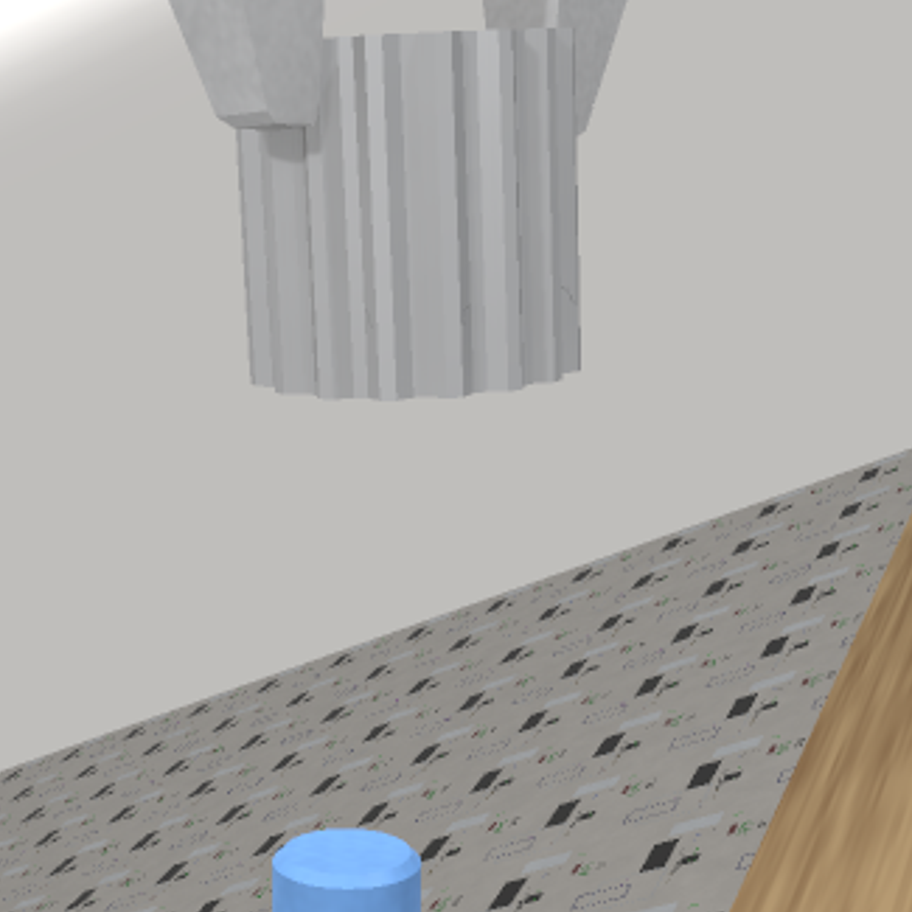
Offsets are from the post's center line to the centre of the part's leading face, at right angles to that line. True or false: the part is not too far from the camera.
False

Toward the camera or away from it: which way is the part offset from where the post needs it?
Away

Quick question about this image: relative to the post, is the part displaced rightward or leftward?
It's displaced rightward.

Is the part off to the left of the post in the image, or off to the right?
It's off to the right.

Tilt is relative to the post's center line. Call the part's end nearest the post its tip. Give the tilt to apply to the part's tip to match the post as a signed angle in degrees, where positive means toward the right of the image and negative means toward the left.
-3°

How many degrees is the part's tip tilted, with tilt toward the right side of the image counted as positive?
3°

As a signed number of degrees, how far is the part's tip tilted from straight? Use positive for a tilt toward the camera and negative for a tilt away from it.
-5°
